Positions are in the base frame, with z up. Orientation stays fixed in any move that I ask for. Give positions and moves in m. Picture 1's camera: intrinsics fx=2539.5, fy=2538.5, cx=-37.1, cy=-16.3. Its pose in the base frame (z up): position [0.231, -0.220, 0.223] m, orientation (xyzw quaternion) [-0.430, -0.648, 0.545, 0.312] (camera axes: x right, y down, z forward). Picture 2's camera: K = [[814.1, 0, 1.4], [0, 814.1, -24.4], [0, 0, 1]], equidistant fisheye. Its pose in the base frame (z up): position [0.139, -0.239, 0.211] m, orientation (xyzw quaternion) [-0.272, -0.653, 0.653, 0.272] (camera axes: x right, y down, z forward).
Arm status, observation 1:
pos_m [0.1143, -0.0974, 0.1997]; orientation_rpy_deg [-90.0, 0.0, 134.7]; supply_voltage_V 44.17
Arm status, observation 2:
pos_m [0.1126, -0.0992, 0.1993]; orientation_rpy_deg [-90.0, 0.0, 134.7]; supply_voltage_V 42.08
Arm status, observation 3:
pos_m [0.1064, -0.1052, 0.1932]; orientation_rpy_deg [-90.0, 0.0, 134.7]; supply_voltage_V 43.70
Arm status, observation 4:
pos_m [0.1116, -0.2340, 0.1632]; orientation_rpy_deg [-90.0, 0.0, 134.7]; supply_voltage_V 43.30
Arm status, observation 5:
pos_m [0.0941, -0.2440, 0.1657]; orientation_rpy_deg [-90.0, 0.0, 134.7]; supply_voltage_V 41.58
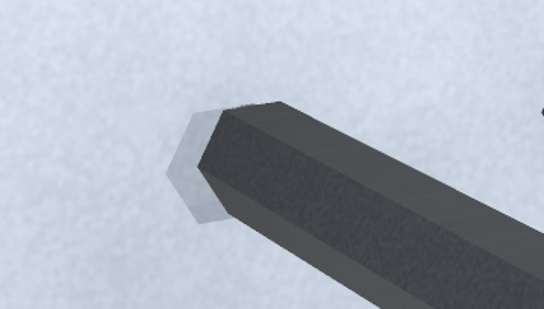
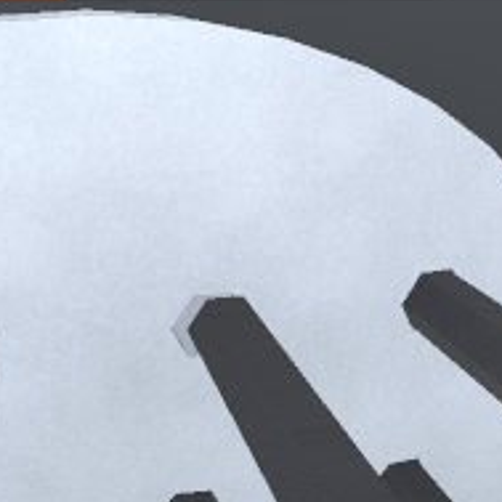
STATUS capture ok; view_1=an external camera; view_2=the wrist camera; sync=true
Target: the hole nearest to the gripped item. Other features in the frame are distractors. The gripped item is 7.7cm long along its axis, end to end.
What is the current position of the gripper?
[0.0941, -0.2440, 0.1657]
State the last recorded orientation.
[-90.0, 0.0, 134.7]
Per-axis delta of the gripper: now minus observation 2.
[-0.0185, -0.1448, -0.0336]
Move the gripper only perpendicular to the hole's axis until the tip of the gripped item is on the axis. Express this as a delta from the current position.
[0.0005, -0.0005, -0.0013]
